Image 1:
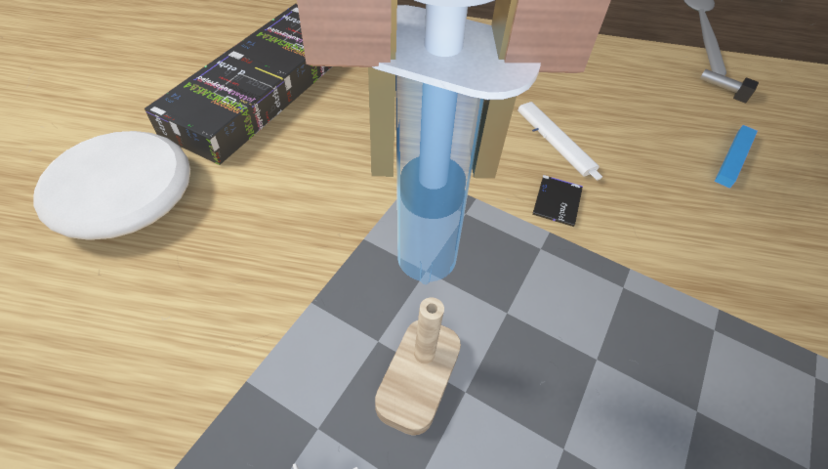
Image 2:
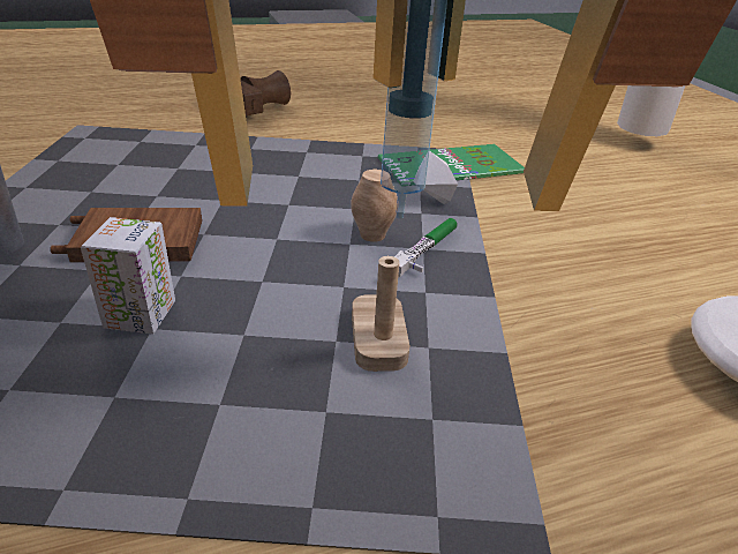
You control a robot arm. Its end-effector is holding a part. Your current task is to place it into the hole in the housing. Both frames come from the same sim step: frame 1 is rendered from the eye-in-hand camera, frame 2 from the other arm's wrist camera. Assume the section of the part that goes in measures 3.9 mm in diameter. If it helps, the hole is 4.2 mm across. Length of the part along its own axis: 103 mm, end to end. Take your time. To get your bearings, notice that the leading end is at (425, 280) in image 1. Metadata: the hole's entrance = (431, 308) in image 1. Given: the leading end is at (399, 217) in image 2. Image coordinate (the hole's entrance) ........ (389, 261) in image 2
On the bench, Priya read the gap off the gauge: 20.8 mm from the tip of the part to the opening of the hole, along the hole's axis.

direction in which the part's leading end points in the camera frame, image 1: [-0.02, 0.58, 0.81]
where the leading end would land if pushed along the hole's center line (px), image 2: (395, 258)
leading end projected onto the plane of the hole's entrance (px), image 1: (421, 310)
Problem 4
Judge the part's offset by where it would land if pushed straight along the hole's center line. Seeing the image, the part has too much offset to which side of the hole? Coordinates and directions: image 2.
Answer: The right
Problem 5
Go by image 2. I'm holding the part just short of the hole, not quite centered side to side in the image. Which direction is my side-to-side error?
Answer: Rightward.
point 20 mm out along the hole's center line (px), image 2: (392, 221)
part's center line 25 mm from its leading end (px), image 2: (405, 160)
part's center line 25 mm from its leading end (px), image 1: (428, 237)
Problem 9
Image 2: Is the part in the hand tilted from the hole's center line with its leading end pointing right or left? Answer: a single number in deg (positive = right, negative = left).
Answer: -0.5
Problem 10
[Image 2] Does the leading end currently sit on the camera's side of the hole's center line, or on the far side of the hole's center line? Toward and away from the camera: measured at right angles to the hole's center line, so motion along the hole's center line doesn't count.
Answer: far side
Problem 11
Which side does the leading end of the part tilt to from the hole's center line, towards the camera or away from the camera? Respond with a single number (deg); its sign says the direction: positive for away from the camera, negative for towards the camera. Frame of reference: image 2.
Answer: -2.3
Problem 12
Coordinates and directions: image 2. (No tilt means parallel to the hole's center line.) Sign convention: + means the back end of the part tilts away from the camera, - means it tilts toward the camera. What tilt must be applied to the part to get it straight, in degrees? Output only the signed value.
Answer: -2.3
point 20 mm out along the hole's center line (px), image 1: (436, 279)
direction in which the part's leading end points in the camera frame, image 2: [-0.06, 0.84, 0.54]
